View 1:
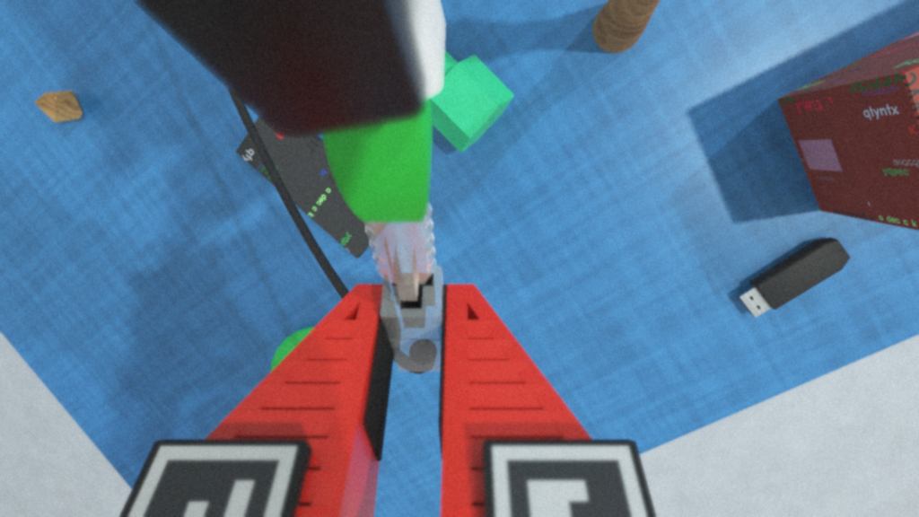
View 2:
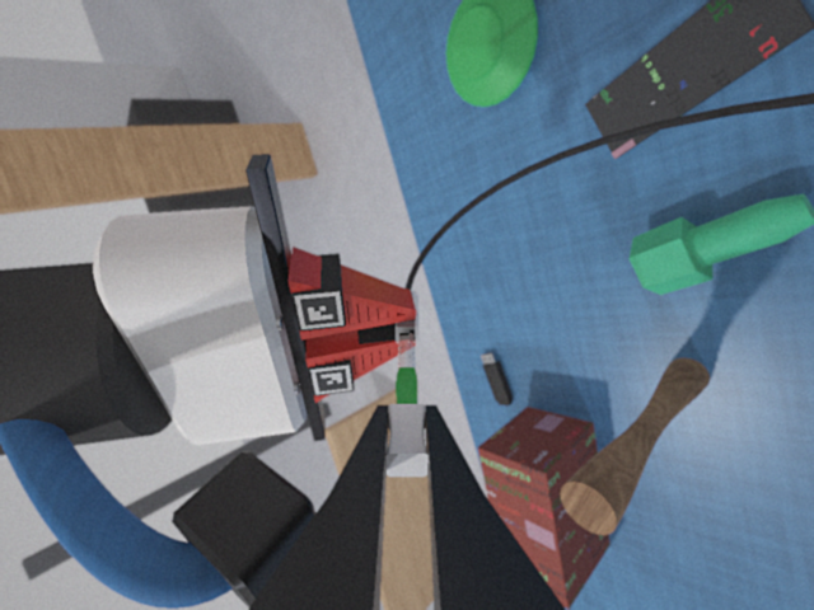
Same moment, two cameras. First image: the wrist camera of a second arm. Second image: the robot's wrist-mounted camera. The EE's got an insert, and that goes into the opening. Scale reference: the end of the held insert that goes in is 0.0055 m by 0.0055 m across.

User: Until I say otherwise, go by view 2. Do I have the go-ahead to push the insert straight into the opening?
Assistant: Yes. It's lined up and straight, so slide it straight in.
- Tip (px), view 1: (410, 289)
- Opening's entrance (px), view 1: (412, 290)
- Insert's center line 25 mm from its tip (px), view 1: (387, 164)
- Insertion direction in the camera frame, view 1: [0.00, 0.56, 0.83]
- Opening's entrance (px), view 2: (407, 335)
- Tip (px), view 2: (406, 336)
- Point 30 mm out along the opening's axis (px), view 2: (407, 396)
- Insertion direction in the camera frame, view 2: [0.00, -0.62, 0.78]
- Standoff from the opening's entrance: 0.8 mm
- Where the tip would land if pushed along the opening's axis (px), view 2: (406, 335)
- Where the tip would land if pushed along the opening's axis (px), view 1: (411, 291)
